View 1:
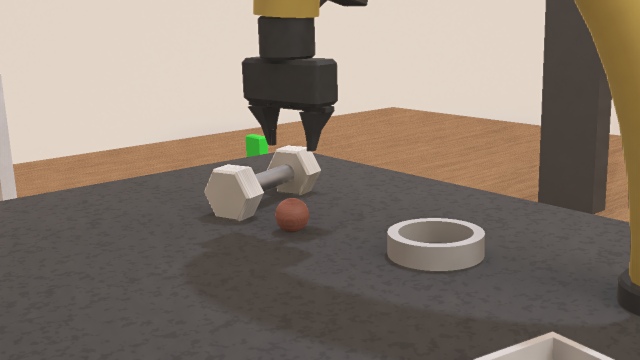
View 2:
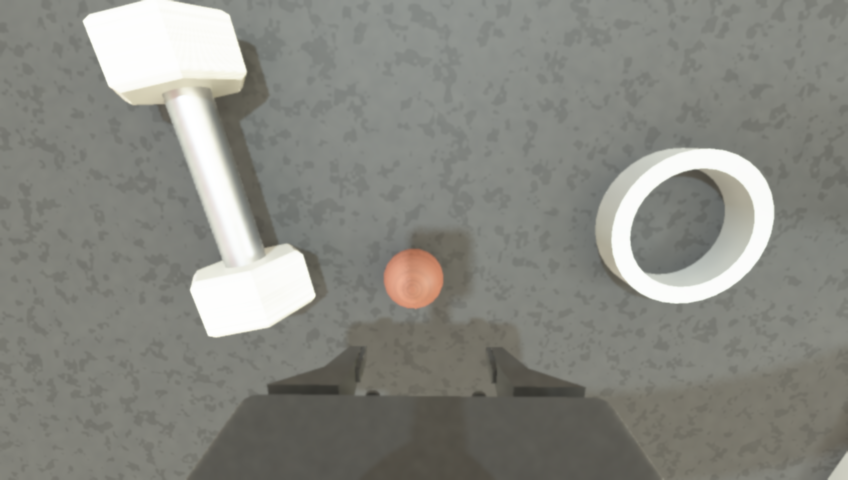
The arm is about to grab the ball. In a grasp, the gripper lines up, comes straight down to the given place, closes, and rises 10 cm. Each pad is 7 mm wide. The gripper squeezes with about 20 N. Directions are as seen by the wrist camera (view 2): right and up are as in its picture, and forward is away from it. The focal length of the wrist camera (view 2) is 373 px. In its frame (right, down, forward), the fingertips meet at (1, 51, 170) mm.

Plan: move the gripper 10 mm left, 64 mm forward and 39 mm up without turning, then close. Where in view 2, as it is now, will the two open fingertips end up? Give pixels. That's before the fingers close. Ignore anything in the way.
(366, 260) and (452, 260)

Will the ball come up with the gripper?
No

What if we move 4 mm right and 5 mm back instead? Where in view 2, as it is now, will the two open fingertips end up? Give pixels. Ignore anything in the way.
(374, 355) and (496, 356)

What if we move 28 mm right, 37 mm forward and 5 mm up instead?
(427, 323) and (524, 323)

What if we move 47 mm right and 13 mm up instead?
(469, 323) and (587, 324)

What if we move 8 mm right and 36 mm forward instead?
(391, 332) and (488, 333)

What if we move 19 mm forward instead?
(372, 341) and (479, 342)

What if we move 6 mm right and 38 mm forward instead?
(387, 331) and (484, 332)

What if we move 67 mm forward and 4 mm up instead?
(383, 314) and (468, 315)

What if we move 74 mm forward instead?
(384, 318) and (466, 319)
